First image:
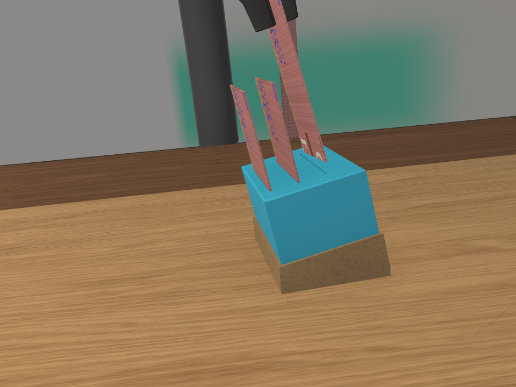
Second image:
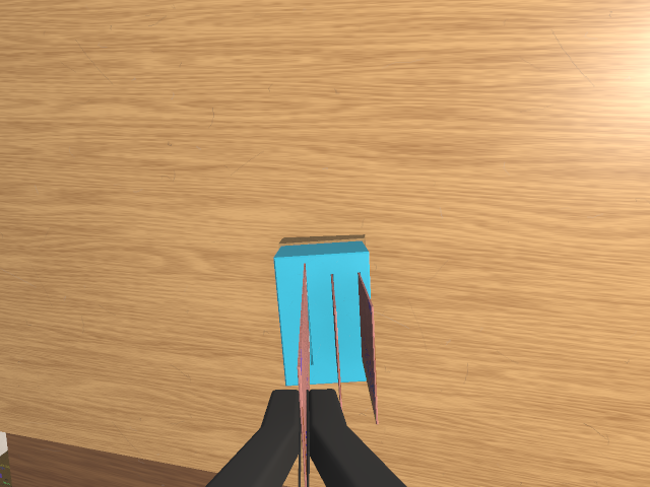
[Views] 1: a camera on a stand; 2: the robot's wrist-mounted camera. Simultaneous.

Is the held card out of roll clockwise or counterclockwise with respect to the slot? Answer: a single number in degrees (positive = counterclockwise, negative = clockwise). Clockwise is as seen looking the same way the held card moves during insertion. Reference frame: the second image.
-2
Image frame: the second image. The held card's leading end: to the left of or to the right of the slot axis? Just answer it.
Left
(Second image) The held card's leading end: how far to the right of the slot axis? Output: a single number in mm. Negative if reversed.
-1.6
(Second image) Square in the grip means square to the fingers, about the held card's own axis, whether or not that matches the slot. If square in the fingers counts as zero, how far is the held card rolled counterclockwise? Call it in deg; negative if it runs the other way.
4
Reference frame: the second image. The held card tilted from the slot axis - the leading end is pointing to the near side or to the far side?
Near side
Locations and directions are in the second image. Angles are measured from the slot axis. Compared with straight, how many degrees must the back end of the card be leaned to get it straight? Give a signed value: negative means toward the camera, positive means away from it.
-6°
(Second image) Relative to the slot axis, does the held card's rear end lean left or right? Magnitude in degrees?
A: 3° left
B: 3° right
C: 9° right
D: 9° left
B
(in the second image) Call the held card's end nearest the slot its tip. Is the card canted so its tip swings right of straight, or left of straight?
Left
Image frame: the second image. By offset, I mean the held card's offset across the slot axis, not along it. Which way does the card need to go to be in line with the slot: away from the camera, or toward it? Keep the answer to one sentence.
It needs to go away from the camera.
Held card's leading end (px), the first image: (314, 156)
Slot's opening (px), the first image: (312, 162)
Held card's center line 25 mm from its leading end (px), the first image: (301, 112)
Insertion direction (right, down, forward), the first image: [0.26, 0.92, 0.30]
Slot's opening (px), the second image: (308, 321)
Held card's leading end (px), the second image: (307, 309)
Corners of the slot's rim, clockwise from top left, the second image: (303, 277), (306, 277), (312, 363), (310, 363)
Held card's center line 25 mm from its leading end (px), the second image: (306, 333)
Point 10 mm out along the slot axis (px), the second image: (307, 329)
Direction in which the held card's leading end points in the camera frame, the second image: [-0.04, -0.29, 0.96]
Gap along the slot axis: 5.6 mm
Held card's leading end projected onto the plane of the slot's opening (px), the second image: (307, 305)
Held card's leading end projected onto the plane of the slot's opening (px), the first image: (317, 166)
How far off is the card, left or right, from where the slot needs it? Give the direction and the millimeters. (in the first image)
2.0 mm right
